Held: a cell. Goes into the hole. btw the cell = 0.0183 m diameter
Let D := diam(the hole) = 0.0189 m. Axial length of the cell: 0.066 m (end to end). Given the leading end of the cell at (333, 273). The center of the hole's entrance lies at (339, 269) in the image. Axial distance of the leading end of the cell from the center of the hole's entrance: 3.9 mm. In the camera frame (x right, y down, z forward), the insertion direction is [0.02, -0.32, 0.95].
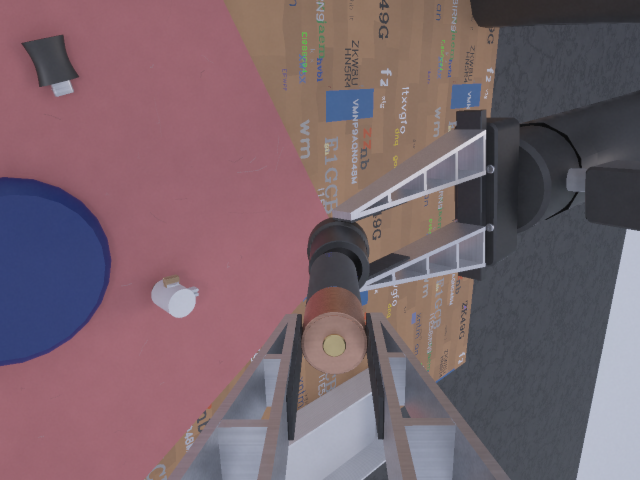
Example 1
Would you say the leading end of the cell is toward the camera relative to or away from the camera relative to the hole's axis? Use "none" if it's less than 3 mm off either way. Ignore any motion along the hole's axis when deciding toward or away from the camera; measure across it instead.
none
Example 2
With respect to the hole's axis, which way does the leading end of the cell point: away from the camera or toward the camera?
away
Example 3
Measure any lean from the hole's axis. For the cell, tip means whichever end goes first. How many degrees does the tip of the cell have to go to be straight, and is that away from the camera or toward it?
5°, toward the camera
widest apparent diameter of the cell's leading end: 46 px
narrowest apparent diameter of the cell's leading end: 44 px
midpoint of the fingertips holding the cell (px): (334, 330)
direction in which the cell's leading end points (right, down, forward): [0.02, -0.23, 0.97]
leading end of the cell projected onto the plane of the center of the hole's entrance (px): (333, 270)
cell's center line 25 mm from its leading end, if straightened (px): (333, 301)
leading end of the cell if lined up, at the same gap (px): (339, 273)
